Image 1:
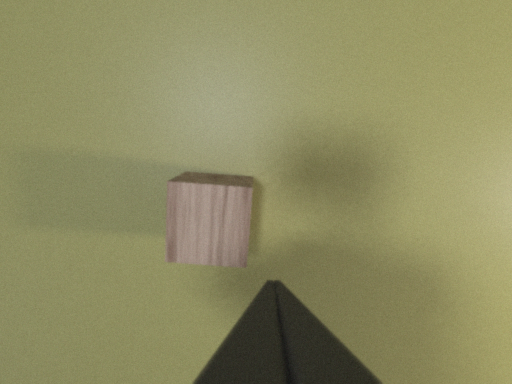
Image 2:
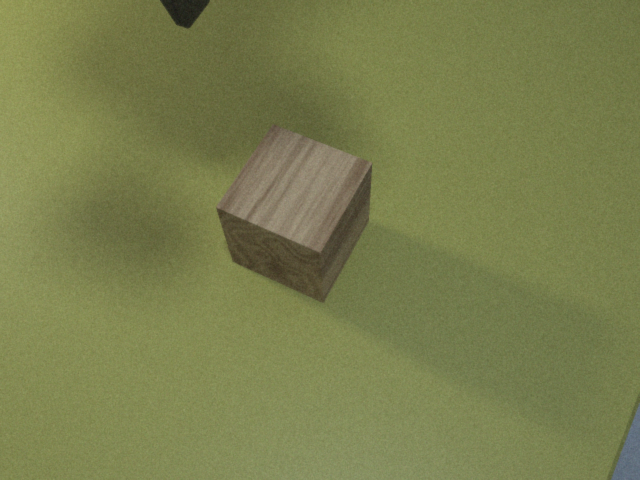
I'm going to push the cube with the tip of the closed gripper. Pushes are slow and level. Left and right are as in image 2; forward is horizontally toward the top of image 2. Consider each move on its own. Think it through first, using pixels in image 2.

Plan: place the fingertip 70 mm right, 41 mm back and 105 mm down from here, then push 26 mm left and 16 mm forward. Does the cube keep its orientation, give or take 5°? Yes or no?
Center of mass: (298, 215)
Path: (395, 271) to (334, 239)
Looking along the push, its line passes 2 mm right of the center of mass.
That leaves almost no lever to turn it.
Answer: Yes

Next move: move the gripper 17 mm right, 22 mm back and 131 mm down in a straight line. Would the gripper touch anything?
Path of the gripper's tip: (194, 14) to (278, 260)
Height above the table: 120 mm to -11 mm
After 76 mm, a finger hits the cube at (245, 188).
Answer: Yes.

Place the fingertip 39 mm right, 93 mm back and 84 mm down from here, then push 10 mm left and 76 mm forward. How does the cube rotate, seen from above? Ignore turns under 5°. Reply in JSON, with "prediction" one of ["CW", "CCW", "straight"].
Center of mass: (298, 215)
Path: (322, 373) to (298, 198)
Looking along the push, its line passes 1 mm right of the center of mass.
The fingertip meets that side 35° from head-on, so it slides along it, and the force ends up right of the center of mass.
That turns it counterclockwise.
Answer: {"prediction": "CCW"}

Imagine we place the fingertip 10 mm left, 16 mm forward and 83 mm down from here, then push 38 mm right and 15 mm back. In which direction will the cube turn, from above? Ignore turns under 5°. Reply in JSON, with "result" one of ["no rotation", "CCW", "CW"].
Center of mass: (298, 215)
Path: (211, 135) to (296, 161)
Looking along the push, its line passes 18 mm left of the center of mass.
Pushing on the left turns it clockwise.
Answer: {"result": "CW"}

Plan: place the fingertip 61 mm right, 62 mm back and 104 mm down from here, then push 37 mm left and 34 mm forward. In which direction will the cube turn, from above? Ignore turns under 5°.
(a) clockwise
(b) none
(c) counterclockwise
Center of mass: (298, 215)
Path: (377, 314) to (290, 243)
Looking along the push, its line passes 10 mm left of the center of mass.
Pushing on the left turns it clockwise.
Answer: a

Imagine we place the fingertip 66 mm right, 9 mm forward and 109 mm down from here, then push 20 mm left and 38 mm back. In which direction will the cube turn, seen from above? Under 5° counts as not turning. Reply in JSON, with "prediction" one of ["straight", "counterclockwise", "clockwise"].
Center of mass: (298, 215)
Path: (381, 179) to (339, 251)
Looking along the push, its line passes 21 mm left of the center of mass.
Pushing on the left turns it clockwise.
Answer: {"prediction": "clockwise"}
